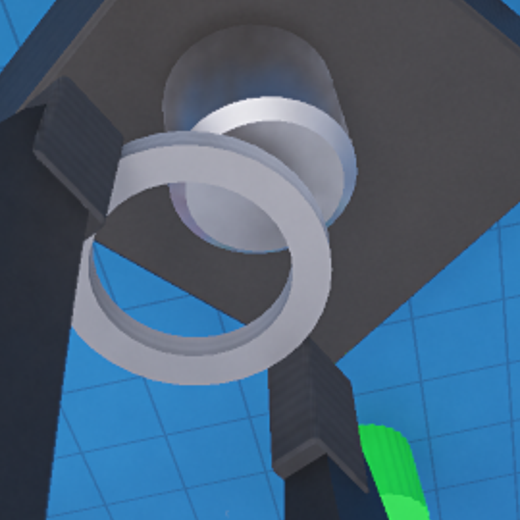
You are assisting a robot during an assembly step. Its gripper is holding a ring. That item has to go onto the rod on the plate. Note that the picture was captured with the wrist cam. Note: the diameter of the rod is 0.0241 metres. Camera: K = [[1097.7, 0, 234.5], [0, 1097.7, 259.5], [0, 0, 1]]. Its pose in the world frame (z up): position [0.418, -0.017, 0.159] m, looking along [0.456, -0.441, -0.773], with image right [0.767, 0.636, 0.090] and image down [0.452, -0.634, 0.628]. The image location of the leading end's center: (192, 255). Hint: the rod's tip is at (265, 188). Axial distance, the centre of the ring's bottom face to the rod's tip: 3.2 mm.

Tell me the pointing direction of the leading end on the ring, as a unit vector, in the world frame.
[0.18, -0.03, -0.98]

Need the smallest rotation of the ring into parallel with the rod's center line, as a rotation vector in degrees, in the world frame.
[2, 10, 0]

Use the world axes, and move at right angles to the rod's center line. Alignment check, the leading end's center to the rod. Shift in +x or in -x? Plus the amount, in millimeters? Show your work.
Move right ≈ 10.3 mm, along [0.70, 0.72, 0.00]
Move away from the camera ≈ -6.5 mm, along [0.72, -0.70, 0.00]
x: 10.3 × 0.7 + -6.5 × 0.72 = 2.5 mm
So: +x, 2.5 mm

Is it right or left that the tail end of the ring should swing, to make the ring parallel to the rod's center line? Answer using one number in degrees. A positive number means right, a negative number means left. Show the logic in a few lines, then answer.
Leading end at (192, 255)
10 mm back along its center line: (187, 298)
If it were straight, that would be at (197, 307)
The difference has a component of 8.2 px left
At about 8.33 px/mm, that's 8.2 / 8.33 = 1.0 mm
Its tail end leans asin(1.0 / 10) = 6° that way, so its leading end points right
So: 6

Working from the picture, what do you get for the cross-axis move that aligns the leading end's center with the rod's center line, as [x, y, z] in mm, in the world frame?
[2.5, 11.9, 0.0]

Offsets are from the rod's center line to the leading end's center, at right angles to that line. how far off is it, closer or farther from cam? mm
farther, 6.5 mm

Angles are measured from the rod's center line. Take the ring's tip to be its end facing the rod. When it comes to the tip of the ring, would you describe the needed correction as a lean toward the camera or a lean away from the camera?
Toward

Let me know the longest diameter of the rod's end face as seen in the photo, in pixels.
159 px

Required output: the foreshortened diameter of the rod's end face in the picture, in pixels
128 px

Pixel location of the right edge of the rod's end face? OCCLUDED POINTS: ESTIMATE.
(343, 177)

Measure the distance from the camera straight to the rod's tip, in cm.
13.9 cm

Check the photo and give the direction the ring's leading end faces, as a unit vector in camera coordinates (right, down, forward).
[0.03, -0.52, 0.86]

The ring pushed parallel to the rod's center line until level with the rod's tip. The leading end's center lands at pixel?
(190, 240)

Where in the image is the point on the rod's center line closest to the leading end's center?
(268, 203)
